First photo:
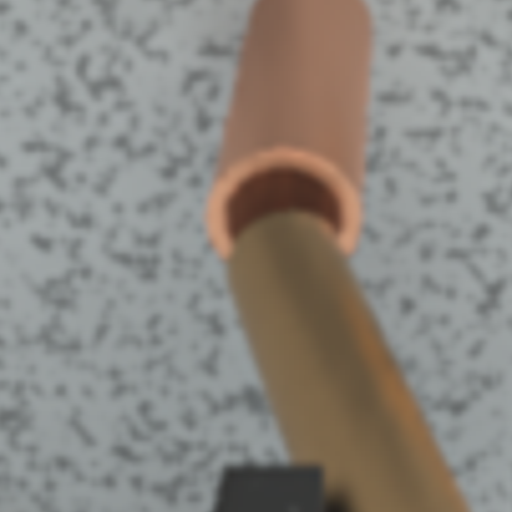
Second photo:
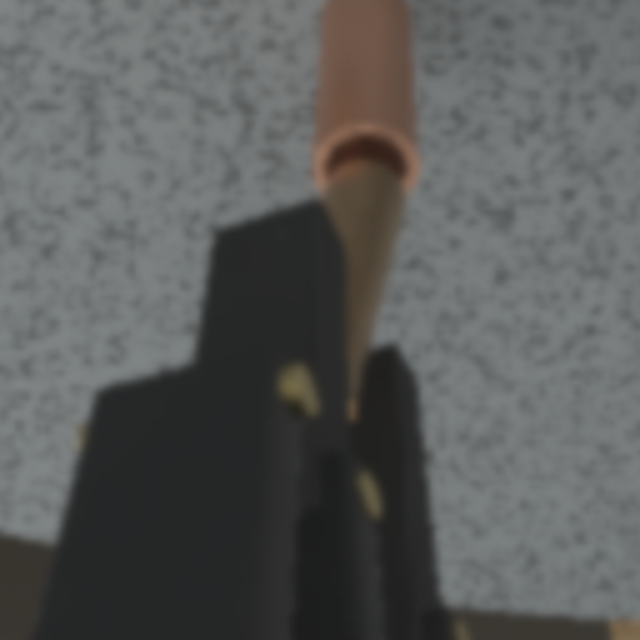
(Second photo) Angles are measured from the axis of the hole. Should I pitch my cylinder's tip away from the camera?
No.

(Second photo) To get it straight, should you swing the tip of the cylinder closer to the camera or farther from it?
closer

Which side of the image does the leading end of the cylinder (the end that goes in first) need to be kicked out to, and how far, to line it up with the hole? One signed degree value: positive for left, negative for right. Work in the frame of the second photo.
7°
